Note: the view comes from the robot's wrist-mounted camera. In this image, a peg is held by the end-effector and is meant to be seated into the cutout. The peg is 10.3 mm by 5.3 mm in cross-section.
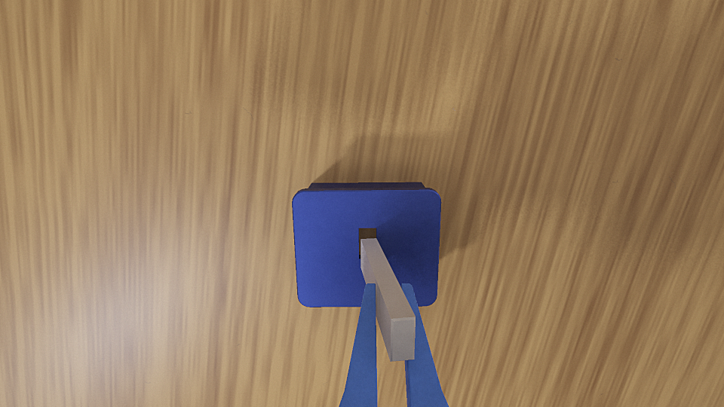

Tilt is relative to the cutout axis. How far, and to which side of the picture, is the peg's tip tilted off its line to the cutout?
8° to the left
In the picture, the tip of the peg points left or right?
left
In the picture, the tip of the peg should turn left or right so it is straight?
right
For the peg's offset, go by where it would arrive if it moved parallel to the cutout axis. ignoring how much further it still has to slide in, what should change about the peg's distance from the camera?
make it closer
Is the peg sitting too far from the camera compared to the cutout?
Yes
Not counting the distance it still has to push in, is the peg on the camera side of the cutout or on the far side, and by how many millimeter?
On the far side, 3.0 mm.
